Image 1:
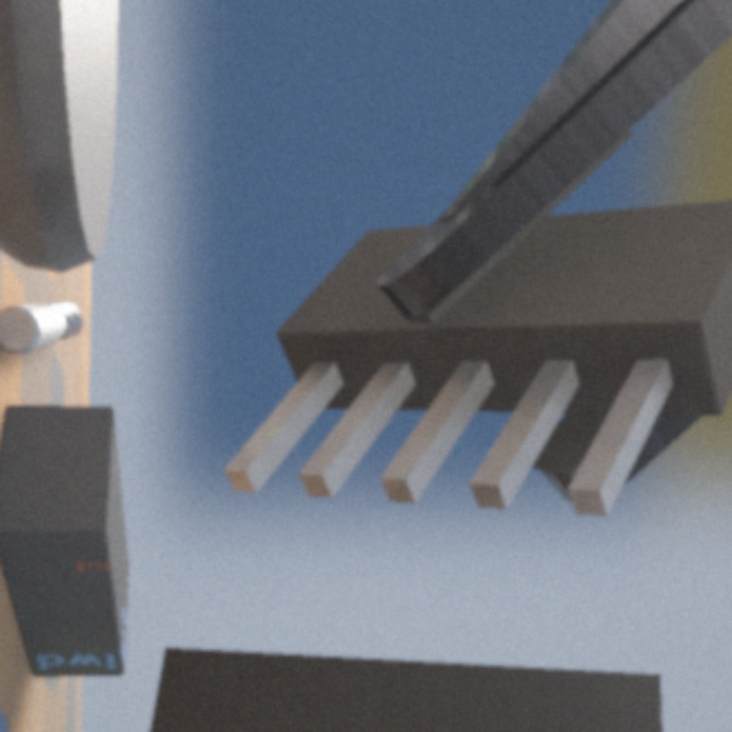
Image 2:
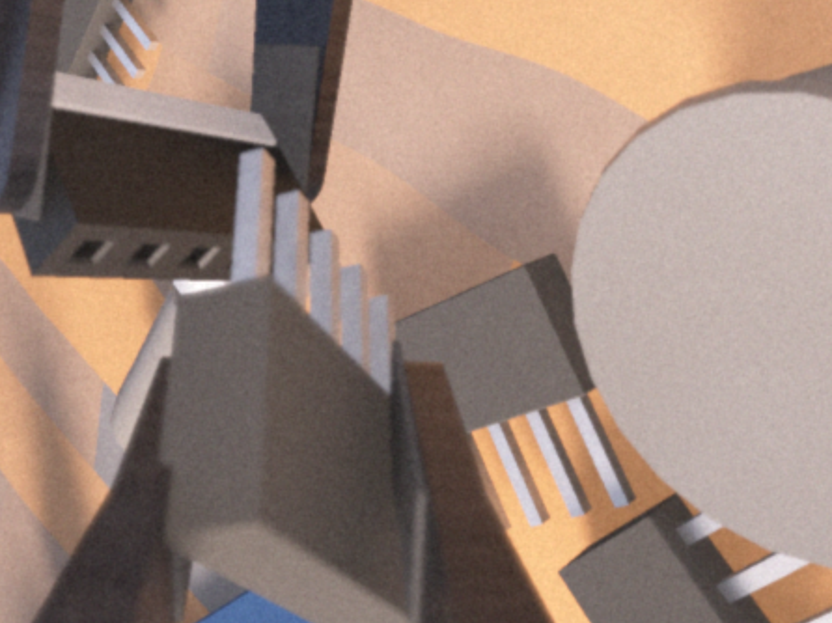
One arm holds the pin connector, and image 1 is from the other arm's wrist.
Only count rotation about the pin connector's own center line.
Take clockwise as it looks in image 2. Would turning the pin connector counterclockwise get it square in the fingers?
No

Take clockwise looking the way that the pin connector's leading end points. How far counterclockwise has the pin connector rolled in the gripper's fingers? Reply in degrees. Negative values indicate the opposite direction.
26

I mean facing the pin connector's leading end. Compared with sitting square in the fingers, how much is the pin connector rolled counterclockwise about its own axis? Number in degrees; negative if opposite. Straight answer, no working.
-26

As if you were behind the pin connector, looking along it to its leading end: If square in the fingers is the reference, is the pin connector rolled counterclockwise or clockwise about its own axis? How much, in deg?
Counterclockwise, 26°
